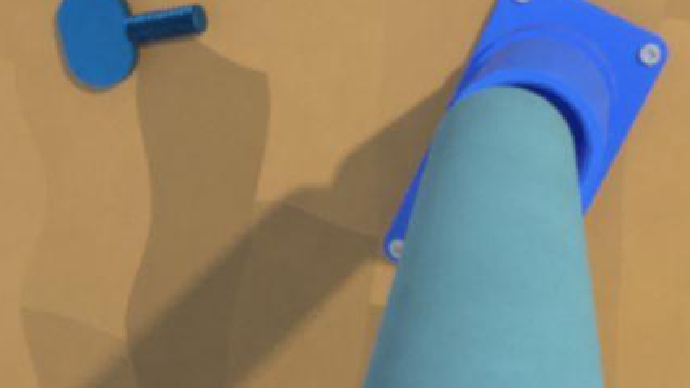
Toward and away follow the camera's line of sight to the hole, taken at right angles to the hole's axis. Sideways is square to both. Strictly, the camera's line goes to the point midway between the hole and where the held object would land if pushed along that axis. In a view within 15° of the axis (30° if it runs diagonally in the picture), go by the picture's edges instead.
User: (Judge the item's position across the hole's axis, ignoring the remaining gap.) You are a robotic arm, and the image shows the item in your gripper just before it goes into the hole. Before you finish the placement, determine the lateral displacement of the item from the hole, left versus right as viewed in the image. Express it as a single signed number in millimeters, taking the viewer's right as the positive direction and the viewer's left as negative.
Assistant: -4 mm
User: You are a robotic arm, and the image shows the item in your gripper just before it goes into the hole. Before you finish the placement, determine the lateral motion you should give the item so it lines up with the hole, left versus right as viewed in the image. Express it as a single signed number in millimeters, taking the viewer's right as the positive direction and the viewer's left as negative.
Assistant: +4 mm
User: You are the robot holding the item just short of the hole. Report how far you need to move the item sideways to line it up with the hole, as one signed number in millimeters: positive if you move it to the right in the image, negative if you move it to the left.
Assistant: +4 mm
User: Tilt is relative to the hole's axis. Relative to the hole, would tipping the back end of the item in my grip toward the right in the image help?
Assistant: No
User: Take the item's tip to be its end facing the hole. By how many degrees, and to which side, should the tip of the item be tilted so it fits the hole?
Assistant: 7° to the right
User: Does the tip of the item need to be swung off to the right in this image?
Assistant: Yes.
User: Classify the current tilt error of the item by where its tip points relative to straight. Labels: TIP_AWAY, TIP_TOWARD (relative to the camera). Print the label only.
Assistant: TIP_TOWARD
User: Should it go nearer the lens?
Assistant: No
